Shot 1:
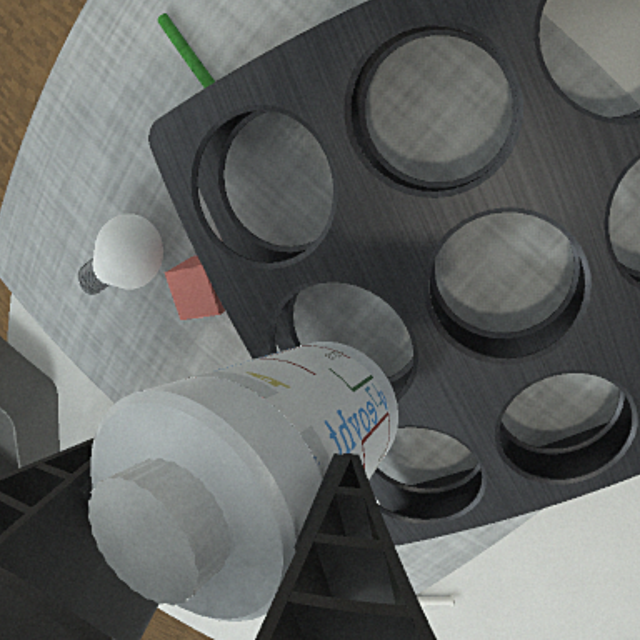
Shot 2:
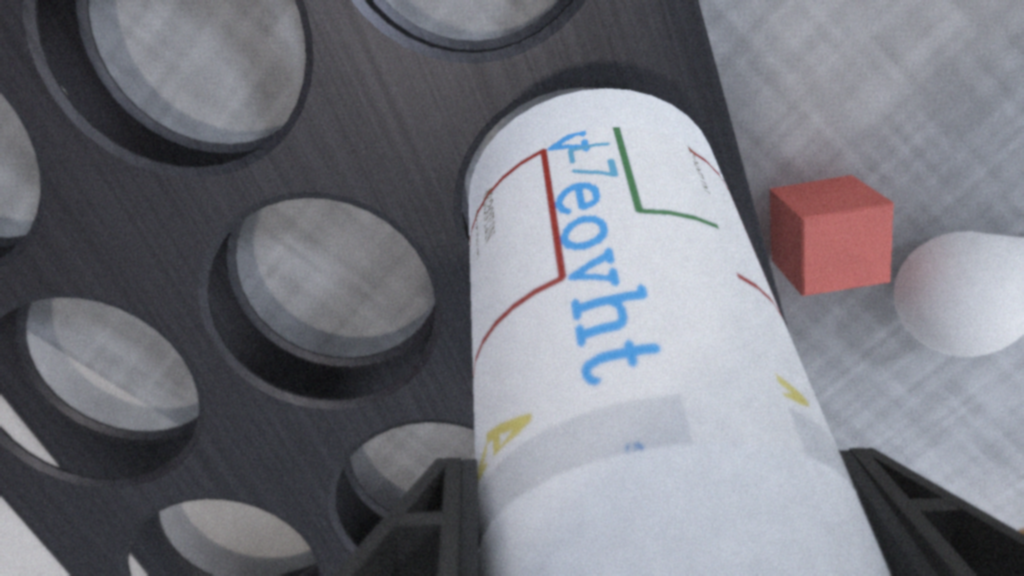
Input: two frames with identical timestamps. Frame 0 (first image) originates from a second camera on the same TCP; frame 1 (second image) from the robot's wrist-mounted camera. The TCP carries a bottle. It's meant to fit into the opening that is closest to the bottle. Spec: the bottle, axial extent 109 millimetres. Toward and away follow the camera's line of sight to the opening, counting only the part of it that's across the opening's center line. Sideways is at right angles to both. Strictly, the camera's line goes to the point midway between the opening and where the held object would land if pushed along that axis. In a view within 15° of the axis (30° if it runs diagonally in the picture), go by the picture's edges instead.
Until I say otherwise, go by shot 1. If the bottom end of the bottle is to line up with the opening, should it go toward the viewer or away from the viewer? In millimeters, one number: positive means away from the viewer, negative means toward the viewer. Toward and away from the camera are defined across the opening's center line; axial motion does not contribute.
-10
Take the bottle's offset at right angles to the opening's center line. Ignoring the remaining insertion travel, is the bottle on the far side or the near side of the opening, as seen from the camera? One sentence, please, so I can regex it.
It is on the far side.
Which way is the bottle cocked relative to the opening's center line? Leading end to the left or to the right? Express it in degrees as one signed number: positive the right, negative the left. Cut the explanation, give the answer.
12
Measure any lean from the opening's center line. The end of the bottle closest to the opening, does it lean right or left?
It leans right.
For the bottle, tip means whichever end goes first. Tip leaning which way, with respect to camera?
Away from the camera.
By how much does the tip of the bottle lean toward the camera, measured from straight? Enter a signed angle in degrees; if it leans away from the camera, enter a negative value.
-17°
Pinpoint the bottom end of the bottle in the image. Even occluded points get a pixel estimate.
[331, 409]
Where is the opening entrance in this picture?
[341, 352]
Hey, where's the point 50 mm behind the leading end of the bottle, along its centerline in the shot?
[273, 451]
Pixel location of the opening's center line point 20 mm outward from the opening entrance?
[327, 377]
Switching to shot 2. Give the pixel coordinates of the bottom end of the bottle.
[590, 192]
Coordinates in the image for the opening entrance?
[580, 209]
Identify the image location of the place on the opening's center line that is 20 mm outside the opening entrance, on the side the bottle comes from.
[590, 239]
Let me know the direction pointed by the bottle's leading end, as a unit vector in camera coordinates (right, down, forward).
[-0.06, -0.71, 0.70]
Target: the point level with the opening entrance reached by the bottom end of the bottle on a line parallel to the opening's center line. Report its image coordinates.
[579, 162]
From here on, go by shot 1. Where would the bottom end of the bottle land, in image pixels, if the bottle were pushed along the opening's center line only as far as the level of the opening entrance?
[346, 377]
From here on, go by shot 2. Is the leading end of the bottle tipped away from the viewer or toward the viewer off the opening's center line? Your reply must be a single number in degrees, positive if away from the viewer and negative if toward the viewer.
-20
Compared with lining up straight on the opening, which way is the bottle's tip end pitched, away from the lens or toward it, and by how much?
Toward the lens, 20°
